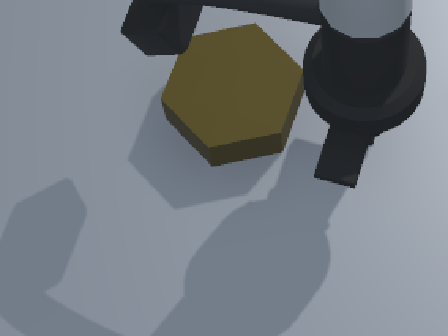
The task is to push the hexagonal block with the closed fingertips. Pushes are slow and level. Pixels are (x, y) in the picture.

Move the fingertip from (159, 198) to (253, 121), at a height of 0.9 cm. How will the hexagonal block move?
It slides, and turns counterclockwise by about 35° (seen from above).
